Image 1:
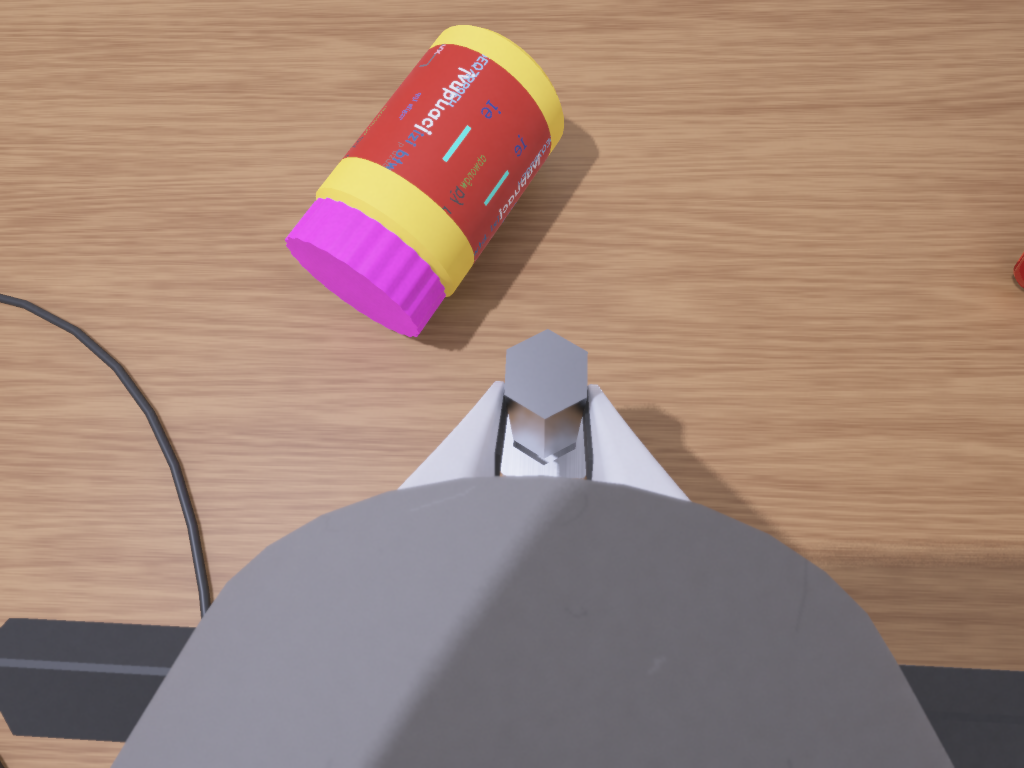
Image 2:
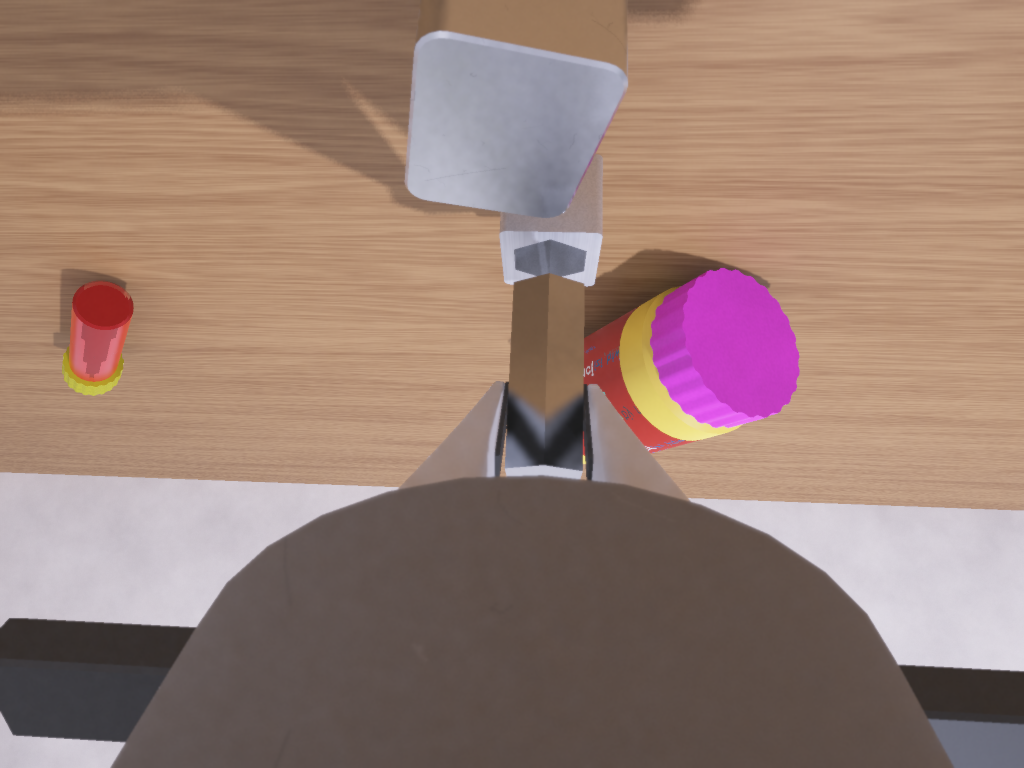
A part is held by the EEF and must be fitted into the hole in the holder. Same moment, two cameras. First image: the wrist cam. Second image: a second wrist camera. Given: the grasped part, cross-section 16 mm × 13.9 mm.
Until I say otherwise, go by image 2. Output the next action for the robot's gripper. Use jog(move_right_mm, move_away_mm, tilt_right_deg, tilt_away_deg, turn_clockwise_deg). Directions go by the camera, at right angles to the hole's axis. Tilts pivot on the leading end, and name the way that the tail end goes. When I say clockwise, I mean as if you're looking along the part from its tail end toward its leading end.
jog(0.0, 0.0, 0, 0, 0)
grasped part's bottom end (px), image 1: (545,423)
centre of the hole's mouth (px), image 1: (544,429)
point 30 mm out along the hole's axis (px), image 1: (546,395)
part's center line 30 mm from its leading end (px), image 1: (546,384)
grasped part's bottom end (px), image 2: (548,291)
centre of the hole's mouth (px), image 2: (549,260)
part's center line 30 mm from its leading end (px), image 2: (544,436)
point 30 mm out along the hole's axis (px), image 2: (545,400)
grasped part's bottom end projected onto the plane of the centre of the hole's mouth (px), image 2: (549,260)
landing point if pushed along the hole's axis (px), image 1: (544,430)
